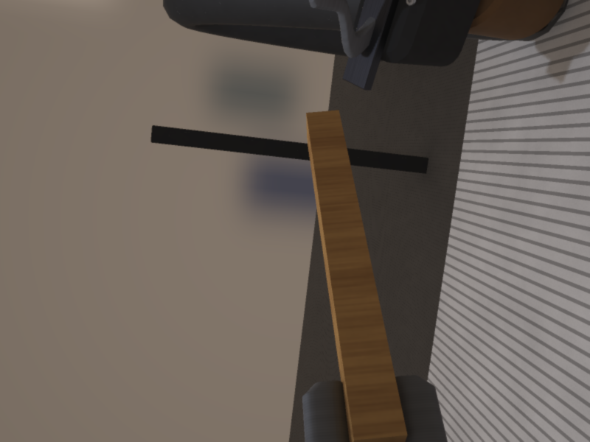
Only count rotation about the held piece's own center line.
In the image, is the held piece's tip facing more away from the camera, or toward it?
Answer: Away
